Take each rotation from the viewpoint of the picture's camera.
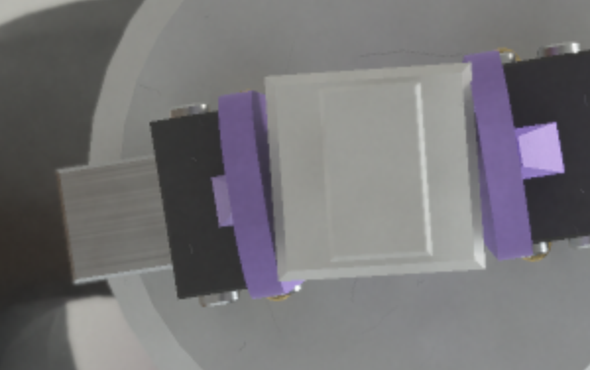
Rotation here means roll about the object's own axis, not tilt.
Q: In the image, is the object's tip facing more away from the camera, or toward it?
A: Toward
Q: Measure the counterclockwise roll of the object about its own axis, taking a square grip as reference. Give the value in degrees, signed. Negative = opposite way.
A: -5.4
